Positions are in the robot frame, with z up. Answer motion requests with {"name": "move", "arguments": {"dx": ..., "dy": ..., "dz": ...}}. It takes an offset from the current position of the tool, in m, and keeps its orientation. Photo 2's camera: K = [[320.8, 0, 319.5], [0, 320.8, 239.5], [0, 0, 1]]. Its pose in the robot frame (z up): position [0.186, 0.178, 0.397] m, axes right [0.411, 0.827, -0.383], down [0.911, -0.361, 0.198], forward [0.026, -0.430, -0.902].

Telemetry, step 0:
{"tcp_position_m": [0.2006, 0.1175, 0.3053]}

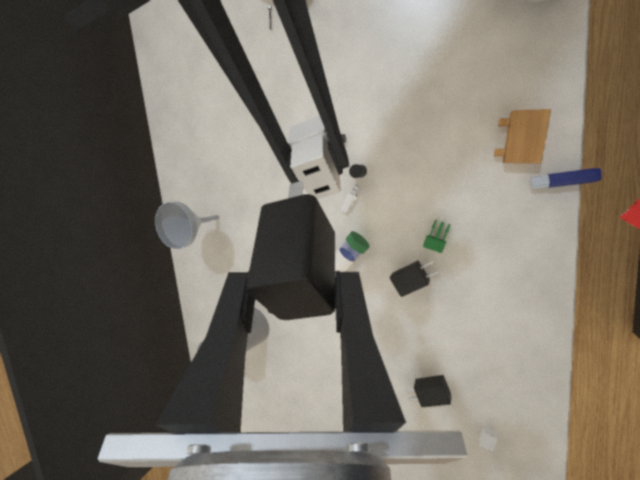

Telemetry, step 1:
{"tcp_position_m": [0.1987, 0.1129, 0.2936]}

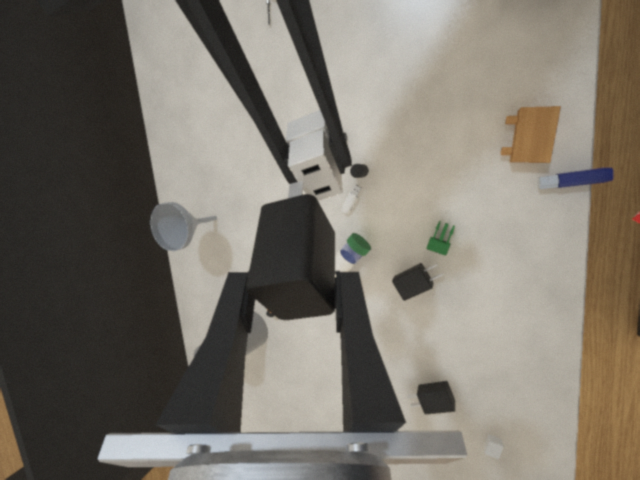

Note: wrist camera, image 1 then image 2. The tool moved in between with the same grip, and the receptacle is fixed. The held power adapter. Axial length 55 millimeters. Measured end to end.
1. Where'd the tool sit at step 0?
[0.2006, 0.1175, 0.3053]

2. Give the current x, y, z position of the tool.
[0.1987, 0.1129, 0.2936]

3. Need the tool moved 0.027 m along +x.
{"name": "move", "arguments": {"dx": 0.0270, "dy": 0.0000, "dz": 0.0000}}
